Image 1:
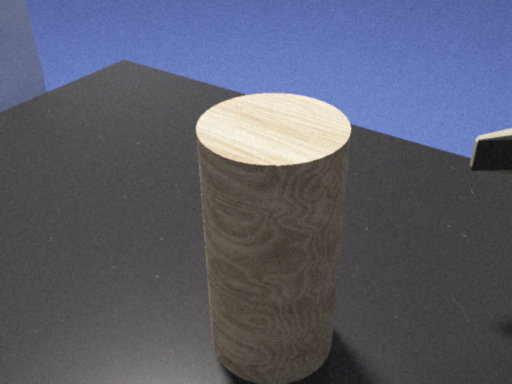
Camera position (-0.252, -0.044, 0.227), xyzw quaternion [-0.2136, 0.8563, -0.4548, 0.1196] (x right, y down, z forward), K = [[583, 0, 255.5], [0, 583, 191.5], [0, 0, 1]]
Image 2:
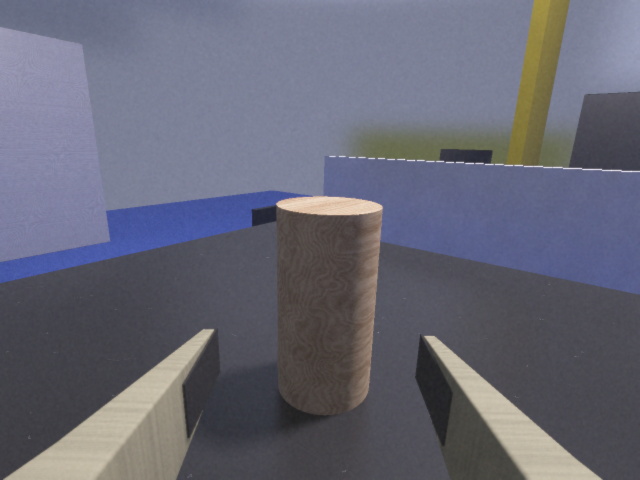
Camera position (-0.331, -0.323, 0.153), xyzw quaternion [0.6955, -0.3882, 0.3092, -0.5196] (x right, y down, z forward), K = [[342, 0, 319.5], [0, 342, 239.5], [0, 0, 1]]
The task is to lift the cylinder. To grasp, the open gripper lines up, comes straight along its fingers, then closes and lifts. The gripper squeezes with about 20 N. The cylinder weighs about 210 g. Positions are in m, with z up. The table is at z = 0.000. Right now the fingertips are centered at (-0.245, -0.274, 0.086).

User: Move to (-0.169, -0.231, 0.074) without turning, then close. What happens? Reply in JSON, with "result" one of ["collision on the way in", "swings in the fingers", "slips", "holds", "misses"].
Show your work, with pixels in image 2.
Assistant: Open fingertips: (266, 282) and (378, 286)
Their height above the table: 0.074 m
Way in: clear.
The fingers overlap it by 0.021 m from their tips.
Width at the pads: 0.056 m
Once gripped, the pads press on it about 25° from head-on.
Weight: about 210 g
Center of mass: (326, 299)
The pads can hold that.
Answer: {"result": "holds"}

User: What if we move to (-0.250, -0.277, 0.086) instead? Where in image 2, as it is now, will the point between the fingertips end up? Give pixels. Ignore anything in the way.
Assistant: (319, 364)

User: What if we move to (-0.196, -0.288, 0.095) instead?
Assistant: (407, 288)

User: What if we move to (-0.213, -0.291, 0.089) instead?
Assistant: (401, 320)

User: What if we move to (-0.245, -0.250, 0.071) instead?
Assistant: (263, 369)

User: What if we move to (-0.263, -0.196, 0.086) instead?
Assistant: (127, 314)

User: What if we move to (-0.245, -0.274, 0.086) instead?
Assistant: (317, 353)

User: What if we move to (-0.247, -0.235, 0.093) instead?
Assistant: (228, 306)

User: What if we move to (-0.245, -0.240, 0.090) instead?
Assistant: (242, 317)
